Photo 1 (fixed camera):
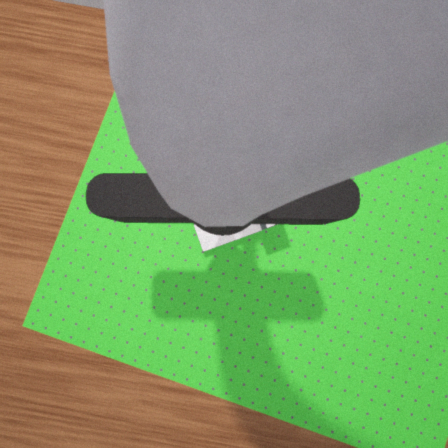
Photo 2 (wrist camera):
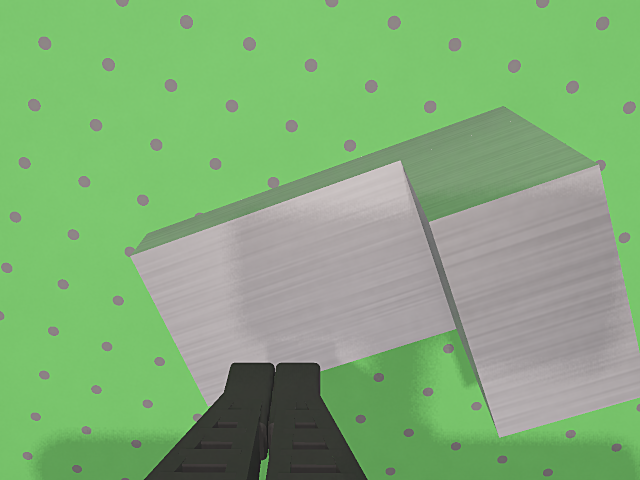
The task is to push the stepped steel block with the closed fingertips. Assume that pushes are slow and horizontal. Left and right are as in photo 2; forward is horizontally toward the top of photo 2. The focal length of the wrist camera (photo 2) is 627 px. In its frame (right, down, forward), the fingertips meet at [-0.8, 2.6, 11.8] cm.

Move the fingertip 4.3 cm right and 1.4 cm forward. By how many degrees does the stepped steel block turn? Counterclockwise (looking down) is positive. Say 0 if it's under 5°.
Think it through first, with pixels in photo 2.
The push goes from [275, 378] to [513, 311].
In photo 2, it goes mostly right.
The center of mass is at [412, 263]. Projected to the push's height, it's at [434, 333].
The push's line passes through the center of mass.
Pushing right, through the center of mass, slides it with almost no turn.
Answer: 0
